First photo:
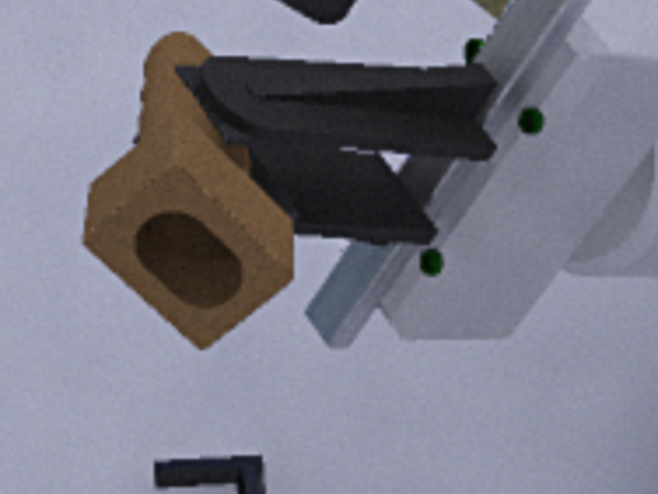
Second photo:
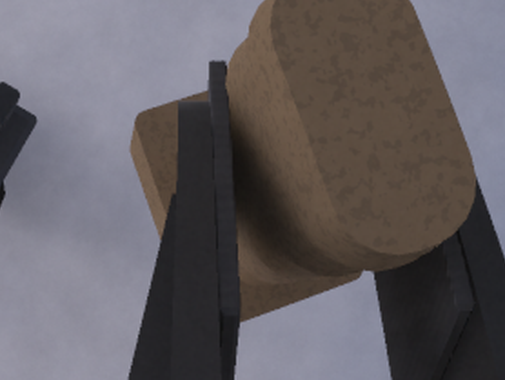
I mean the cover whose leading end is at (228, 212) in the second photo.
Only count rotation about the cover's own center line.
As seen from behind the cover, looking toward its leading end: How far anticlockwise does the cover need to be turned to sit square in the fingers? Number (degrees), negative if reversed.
-19
